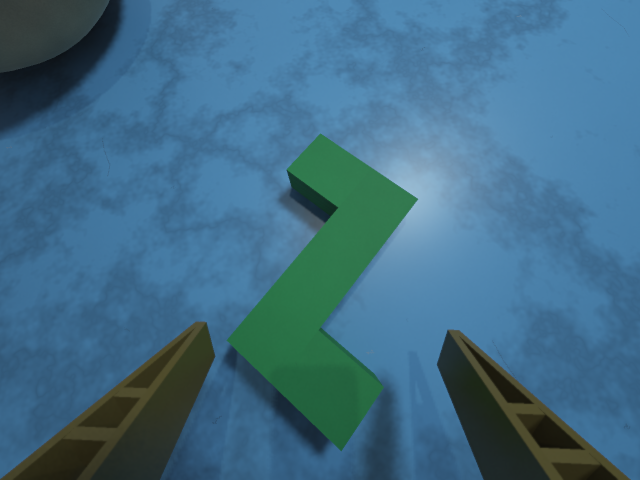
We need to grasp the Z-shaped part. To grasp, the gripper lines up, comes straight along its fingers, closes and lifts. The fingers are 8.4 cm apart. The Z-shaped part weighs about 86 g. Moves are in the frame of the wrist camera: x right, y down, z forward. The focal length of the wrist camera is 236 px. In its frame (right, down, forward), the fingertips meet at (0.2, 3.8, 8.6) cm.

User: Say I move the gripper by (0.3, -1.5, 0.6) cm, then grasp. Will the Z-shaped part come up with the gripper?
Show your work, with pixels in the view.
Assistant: Open fingertips: (225, 295) and (440, 301)
Their height above the table: 3.3 cm
Way in: clear.
Between the pads: nothing. They close 1.1 cm short of it.
Answer: No.

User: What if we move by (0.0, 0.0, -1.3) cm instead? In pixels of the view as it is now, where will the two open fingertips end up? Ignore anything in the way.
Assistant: (192, 356) and (463, 366)

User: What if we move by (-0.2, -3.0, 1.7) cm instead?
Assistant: (225, 254) and (417, 259)
